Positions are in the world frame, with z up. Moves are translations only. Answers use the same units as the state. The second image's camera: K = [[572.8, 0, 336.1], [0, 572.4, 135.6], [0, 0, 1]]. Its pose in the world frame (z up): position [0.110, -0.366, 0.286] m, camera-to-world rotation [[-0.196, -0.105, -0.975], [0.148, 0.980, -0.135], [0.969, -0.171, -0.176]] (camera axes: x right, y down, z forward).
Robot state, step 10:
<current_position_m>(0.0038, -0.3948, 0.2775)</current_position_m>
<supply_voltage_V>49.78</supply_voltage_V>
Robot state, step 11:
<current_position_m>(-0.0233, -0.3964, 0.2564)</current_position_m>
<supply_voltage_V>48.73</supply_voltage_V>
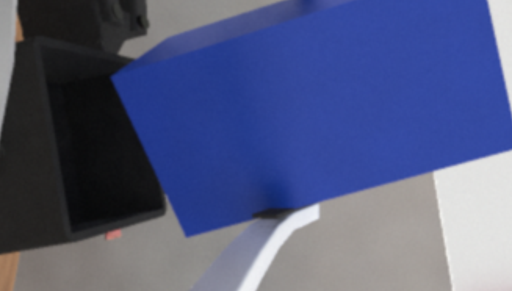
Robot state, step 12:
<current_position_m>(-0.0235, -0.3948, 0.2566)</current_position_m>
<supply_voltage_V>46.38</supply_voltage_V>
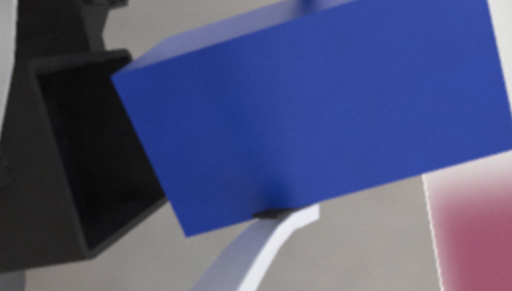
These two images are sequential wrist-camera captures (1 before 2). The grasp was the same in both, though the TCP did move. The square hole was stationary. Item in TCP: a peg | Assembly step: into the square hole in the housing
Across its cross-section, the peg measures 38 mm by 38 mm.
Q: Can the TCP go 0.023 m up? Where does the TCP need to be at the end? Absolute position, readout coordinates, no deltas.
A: (-0.0235, -0.3948, 0.2796)
